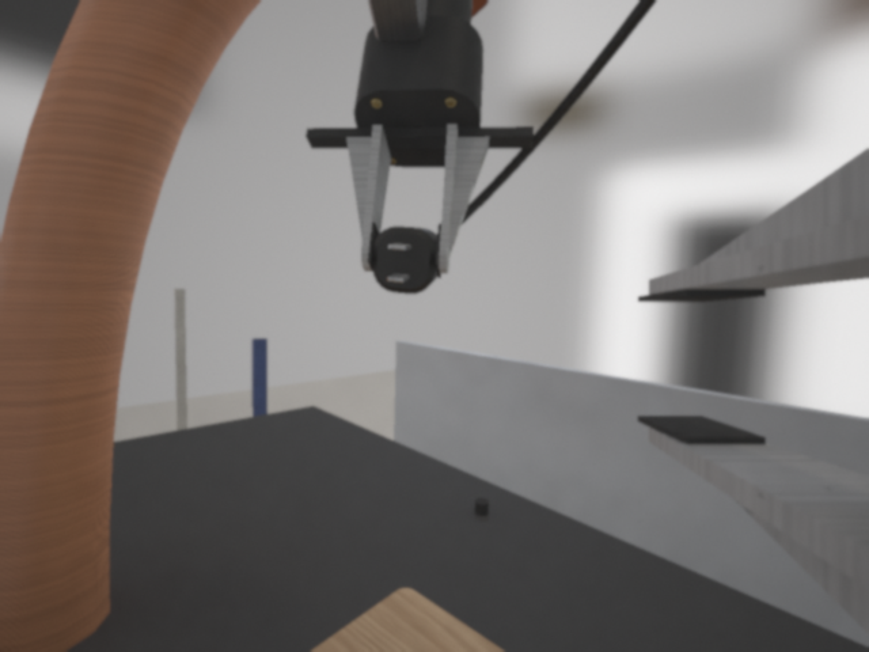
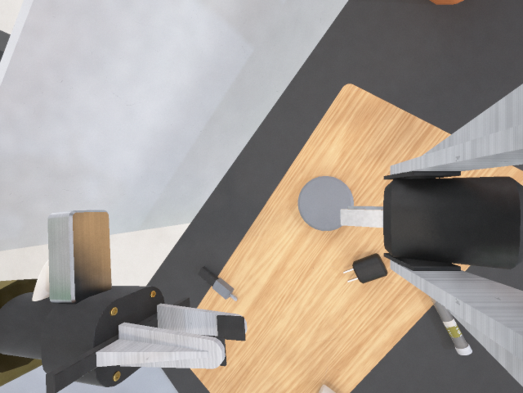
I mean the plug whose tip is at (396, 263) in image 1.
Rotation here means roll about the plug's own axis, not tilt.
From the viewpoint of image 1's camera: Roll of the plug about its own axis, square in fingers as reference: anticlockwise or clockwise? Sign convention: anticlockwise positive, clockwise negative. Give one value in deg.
-3.7

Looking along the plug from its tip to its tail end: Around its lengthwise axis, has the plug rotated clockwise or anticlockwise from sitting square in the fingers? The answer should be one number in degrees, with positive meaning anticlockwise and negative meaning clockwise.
-3.7

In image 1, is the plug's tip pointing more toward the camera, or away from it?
Toward
